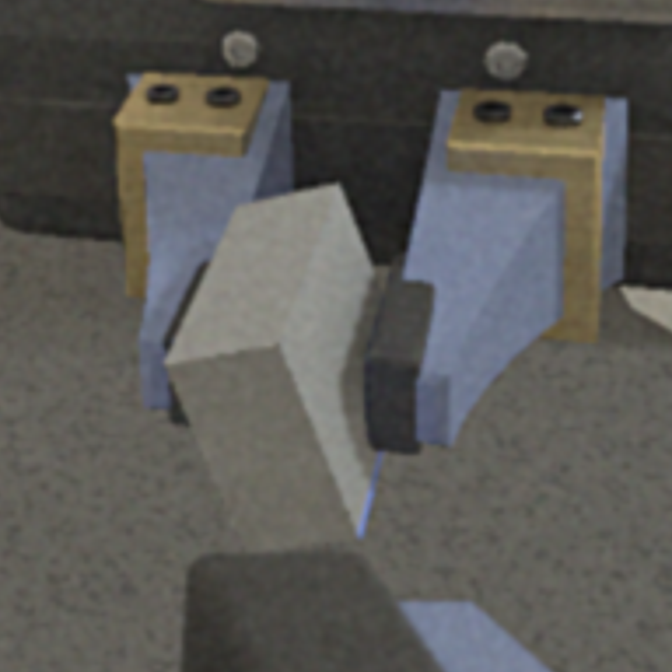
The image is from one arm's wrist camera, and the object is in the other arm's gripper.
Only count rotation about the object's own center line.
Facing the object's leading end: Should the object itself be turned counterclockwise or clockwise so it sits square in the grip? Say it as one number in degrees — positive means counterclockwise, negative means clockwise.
-18
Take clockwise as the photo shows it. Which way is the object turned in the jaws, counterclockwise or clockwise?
counterclockwise
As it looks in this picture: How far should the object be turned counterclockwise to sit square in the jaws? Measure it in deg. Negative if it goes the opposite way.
-18
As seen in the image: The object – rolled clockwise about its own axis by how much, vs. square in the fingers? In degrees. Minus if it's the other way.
-18
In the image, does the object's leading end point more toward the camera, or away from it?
toward
